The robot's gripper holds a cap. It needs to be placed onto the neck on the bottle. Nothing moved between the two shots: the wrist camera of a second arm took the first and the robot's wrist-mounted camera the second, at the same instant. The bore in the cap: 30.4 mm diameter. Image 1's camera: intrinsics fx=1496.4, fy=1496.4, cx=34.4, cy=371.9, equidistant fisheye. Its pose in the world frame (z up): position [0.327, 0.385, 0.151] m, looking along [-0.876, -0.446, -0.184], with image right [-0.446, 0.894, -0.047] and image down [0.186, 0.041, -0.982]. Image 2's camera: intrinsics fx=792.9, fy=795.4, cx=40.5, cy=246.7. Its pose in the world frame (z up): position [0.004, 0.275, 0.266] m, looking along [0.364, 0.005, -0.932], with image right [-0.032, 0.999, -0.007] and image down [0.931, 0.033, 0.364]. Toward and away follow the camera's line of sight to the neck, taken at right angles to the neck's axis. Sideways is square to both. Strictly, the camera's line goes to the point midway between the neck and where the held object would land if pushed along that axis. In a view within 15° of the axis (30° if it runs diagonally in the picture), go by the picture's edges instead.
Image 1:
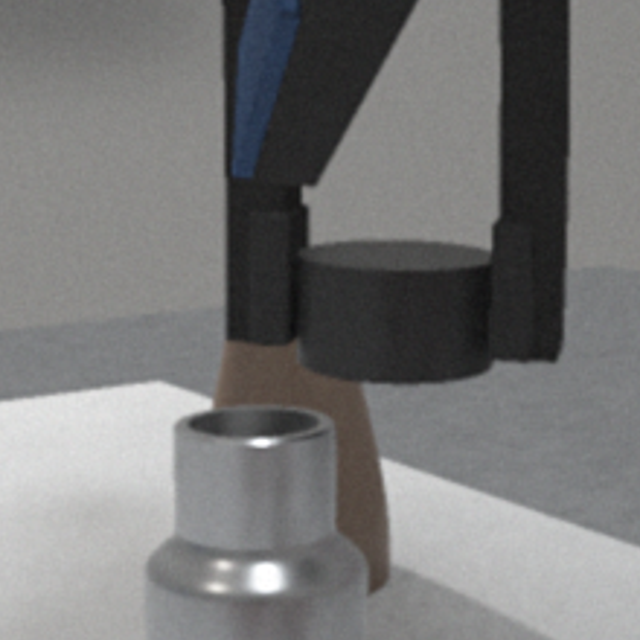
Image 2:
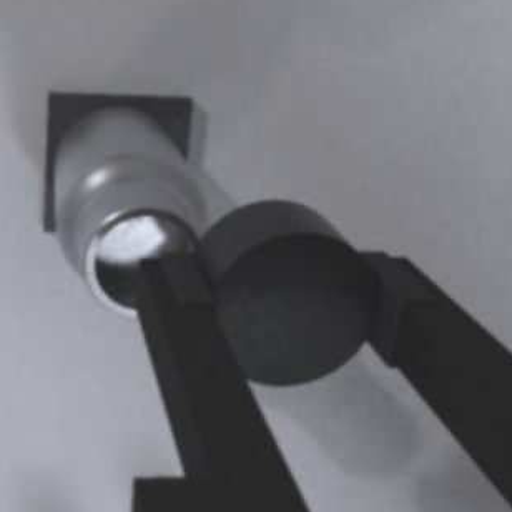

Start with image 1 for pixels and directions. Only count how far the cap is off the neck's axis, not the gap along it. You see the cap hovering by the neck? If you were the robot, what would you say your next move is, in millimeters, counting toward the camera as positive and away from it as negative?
-3 mm
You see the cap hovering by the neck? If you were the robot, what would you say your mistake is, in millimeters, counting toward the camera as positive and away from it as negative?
+3 mm
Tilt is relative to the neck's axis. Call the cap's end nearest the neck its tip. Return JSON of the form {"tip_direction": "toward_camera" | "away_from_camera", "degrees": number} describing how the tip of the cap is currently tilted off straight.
{"tip_direction": "away_from_camera", "degrees": 2}
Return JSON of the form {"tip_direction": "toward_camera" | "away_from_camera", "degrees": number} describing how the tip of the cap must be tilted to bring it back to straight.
{"tip_direction": "toward_camera", "degrees": 2}
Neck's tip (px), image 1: (253, 422)
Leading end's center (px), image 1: (395, 361)
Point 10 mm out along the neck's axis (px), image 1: (252, 367)
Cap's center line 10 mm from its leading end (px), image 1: (396, 305)
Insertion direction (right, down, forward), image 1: [0.05, 0.98, 0.18]
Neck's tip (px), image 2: (144, 264)
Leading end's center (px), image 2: (265, 272)
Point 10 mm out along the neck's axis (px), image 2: (149, 281)
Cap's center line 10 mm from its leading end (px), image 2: (278, 292)
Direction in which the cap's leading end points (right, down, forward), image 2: [-0.03, -0.39, 0.92]
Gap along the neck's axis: 11 mm
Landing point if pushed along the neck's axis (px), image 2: (253, 253)
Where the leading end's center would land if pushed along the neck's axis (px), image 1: (395, 425)
